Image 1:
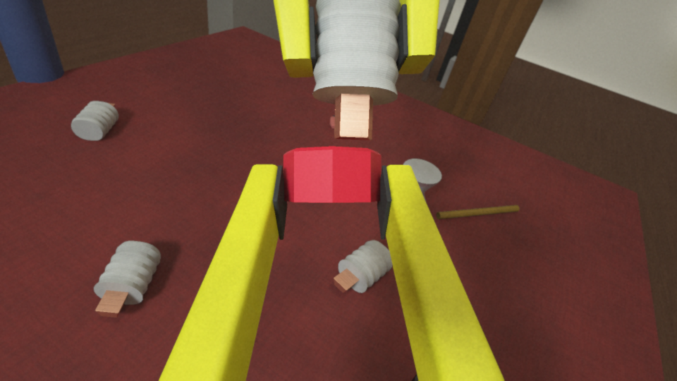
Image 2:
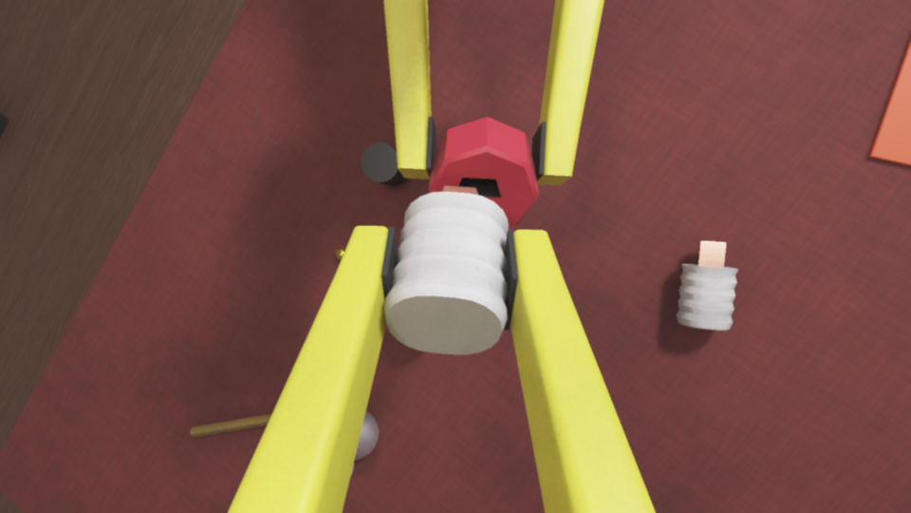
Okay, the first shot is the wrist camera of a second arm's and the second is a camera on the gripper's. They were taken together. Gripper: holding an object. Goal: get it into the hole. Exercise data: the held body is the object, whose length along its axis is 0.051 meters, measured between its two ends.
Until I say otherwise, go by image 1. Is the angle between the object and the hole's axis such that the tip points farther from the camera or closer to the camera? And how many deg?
1° closer

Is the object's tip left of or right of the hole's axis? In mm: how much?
6 mm right

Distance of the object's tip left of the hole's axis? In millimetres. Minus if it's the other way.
-6

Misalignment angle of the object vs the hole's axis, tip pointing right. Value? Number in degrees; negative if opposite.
-2

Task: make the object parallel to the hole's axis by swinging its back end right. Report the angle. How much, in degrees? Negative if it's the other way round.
-2

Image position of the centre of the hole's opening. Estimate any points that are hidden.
(337, 151)

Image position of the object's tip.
(353, 138)

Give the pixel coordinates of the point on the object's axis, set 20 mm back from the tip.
(355, 83)

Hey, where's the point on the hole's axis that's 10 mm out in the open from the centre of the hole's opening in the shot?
(337, 123)

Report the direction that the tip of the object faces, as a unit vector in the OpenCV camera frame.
[-0.04, 1.00, -0.02]

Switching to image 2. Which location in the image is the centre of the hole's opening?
(478, 187)

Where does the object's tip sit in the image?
(459, 194)

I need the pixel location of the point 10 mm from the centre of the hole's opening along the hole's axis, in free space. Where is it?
(478, 207)

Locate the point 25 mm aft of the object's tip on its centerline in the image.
(453, 250)

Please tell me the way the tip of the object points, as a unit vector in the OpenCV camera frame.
[0.08, -0.72, 0.69]

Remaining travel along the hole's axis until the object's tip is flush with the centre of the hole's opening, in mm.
5 mm

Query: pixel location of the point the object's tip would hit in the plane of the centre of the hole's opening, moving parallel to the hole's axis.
(460, 185)

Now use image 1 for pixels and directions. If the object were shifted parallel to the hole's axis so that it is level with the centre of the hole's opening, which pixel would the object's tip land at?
(353, 150)

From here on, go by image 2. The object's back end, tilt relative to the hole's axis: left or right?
Left

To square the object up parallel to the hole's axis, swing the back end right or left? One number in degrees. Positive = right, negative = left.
2
